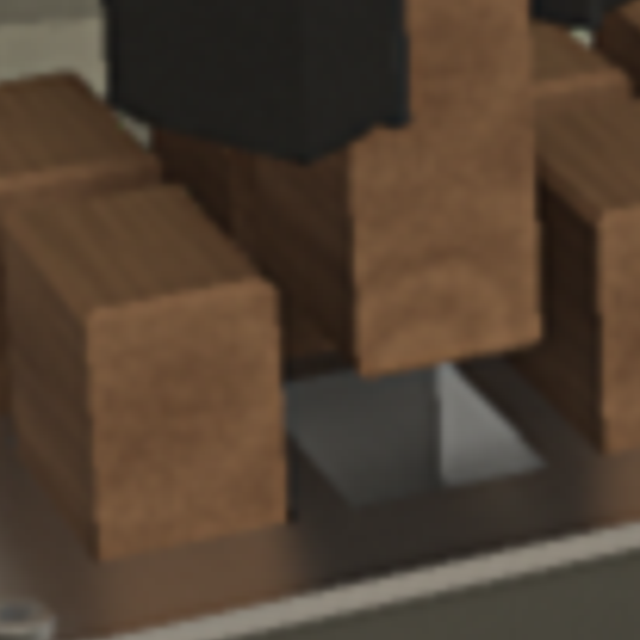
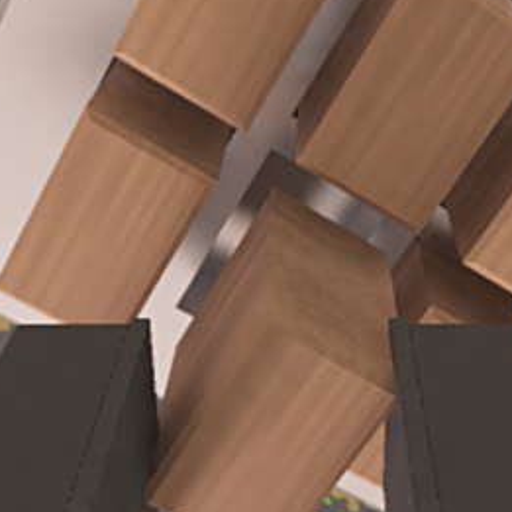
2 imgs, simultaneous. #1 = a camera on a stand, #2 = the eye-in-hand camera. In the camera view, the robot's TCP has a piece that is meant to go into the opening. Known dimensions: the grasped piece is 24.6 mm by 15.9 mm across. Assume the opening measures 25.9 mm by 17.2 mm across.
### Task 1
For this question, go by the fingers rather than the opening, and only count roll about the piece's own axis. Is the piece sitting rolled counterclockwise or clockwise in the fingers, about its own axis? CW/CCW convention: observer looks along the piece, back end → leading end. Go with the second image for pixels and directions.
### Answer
Clockwise
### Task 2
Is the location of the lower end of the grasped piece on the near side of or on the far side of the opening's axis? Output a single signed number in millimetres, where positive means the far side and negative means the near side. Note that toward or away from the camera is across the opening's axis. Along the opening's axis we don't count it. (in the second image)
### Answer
0
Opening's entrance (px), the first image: (397, 427)
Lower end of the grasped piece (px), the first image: (399, 313)
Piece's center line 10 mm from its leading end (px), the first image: (394, 204)
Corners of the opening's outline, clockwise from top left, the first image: (252, 389), (437, 352), (547, 466), (353, 507)
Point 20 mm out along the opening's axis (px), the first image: (388, 211)
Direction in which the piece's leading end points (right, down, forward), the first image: [0.02, 0.97, 0.24]
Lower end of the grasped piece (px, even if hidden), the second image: (279, 297)
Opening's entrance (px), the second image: (277, 262)
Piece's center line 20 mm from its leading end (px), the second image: (274, 372)
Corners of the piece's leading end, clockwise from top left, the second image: (277, 194), (375, 252), (280, 390), (186, 340)
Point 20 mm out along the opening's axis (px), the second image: (272, 328)
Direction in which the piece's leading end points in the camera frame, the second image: [0.00, -0.49, 0.87]
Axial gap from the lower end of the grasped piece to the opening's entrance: 10 mm
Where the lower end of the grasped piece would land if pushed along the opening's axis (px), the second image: (281, 265)
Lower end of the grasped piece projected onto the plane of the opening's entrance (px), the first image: (403, 426)
